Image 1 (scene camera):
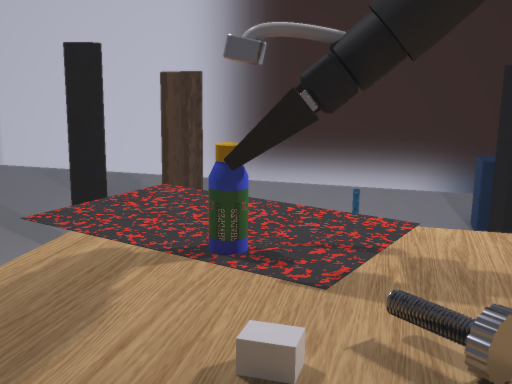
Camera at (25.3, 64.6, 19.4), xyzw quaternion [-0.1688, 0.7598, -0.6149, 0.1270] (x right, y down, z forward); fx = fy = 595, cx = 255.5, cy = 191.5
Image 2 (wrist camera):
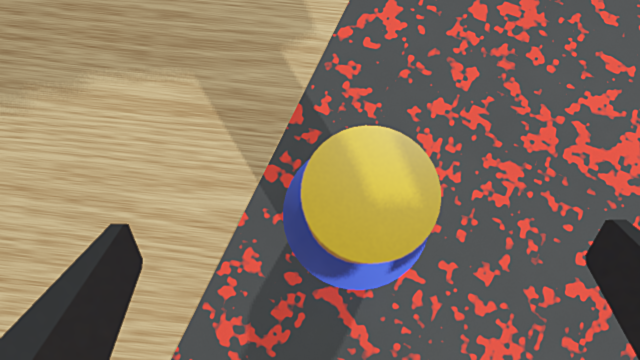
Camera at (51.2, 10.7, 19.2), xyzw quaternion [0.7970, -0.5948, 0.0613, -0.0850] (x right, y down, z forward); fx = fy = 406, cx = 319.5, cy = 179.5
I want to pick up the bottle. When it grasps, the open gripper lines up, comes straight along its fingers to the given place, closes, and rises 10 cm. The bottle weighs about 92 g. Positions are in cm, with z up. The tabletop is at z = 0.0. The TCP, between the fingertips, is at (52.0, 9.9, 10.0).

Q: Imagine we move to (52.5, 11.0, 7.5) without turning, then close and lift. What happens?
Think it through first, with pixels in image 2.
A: Open fingertips: (146, 221) and (505, 218)
Their height above the table: 7.5 cm
Way in: clear.
The fingers overlap it by 2.1 cm from their tips.
Width at the pads: 4.1 cm
Once gripped, the pads press on it about 5° from head-on.
Weight: about 92 g
Center of mass: (349, 224)
The pads can hold that.
Answer: It's held firmly, and lifts cleanly.
